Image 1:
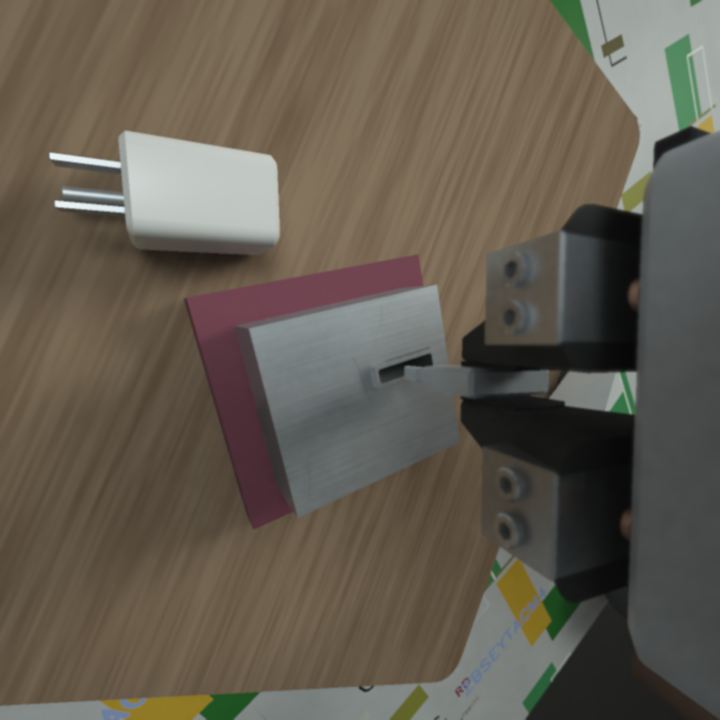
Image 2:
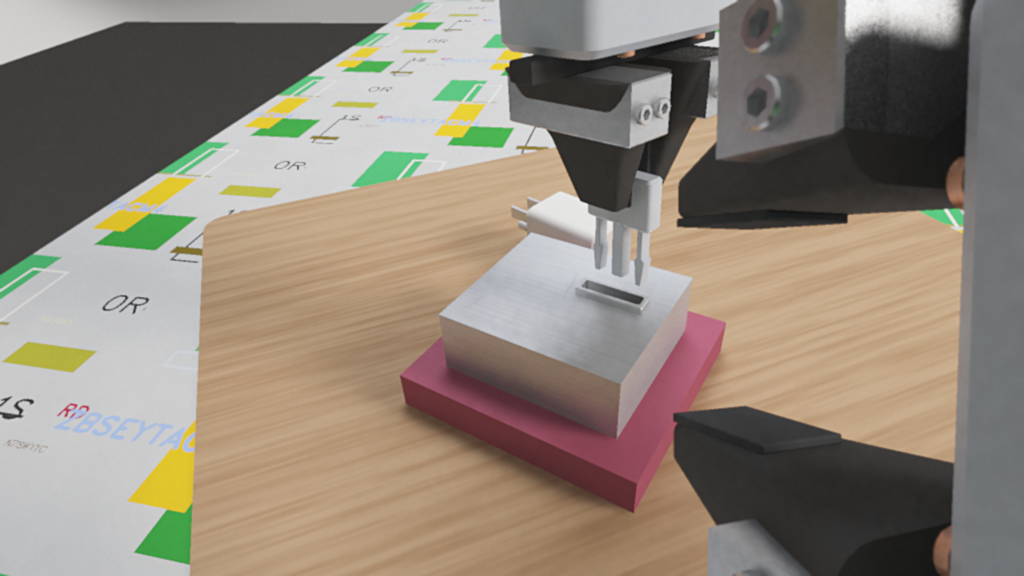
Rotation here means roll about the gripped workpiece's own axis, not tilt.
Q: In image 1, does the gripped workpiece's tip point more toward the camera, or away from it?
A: Away
